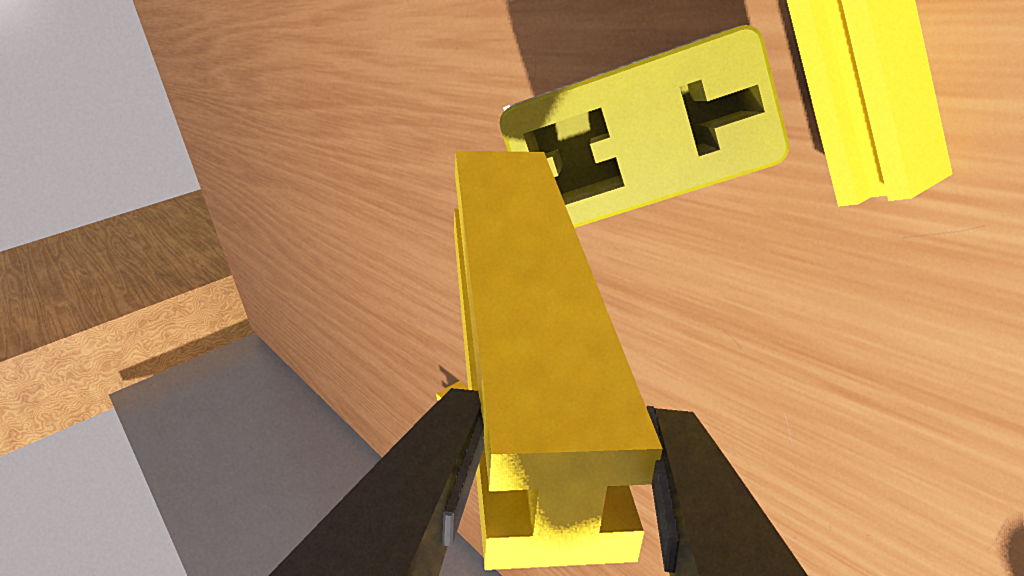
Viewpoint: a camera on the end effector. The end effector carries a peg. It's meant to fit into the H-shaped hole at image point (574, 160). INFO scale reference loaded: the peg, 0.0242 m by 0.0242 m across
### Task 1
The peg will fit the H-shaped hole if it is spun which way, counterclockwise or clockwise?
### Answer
counterclockwise
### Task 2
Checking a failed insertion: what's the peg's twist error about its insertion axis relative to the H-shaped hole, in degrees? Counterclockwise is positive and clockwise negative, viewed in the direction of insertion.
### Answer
-22°
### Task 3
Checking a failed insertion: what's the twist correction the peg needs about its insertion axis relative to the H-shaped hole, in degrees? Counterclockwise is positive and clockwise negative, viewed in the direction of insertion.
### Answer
22°
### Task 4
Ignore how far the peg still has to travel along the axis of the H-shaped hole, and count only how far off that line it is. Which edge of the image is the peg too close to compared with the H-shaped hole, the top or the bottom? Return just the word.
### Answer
bottom
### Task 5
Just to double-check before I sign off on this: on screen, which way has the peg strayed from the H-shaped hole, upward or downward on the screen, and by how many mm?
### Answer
Downward, 5.4 mm
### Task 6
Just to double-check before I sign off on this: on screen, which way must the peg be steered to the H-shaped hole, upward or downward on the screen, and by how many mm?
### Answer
Upward, 5.4 mm
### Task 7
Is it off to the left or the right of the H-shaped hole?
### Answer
left
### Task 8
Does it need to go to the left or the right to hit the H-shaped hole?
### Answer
right
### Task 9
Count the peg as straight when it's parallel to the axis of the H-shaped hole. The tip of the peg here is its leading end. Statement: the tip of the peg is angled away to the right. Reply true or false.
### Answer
false
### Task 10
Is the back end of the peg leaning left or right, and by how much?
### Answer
Right, 12°
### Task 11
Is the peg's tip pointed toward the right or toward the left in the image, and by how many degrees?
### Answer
Toward the left, 12°
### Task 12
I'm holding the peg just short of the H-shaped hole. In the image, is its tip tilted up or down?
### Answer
Up
